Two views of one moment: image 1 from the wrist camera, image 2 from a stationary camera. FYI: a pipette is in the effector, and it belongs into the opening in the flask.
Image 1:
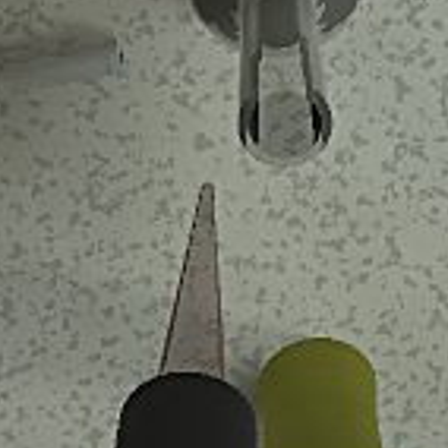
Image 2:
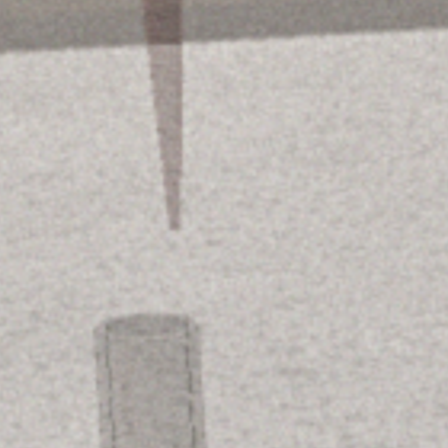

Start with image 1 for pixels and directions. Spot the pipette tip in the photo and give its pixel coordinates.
[207, 187]
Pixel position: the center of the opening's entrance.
[285, 125]
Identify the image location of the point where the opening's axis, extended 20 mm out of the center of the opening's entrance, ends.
[288, 183]
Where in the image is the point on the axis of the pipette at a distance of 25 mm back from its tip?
[200, 276]
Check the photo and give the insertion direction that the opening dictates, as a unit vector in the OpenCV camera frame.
[0.02, -0.24, 0.97]
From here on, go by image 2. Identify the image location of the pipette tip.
[175, 228]
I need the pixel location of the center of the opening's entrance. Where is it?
[146, 325]
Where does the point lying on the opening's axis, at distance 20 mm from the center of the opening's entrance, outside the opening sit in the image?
[136, 178]
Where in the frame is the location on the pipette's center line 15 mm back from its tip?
[168, 114]
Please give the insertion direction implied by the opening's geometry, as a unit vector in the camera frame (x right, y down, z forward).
[0.07, 0.98, 0.20]
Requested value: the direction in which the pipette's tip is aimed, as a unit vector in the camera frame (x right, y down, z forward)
[0.07, 0.98, 0.20]
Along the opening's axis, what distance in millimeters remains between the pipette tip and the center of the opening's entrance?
15.6 mm
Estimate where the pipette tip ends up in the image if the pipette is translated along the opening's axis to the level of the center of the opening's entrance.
[182, 345]
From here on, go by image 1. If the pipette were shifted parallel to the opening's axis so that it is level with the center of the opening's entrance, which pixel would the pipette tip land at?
[211, 142]
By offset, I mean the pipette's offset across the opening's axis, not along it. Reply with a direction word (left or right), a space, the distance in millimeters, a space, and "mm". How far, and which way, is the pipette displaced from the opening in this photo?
left 10.8 mm
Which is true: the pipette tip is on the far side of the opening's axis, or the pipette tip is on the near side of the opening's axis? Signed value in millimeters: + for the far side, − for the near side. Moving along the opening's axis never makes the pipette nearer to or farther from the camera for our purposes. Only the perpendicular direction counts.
2.8
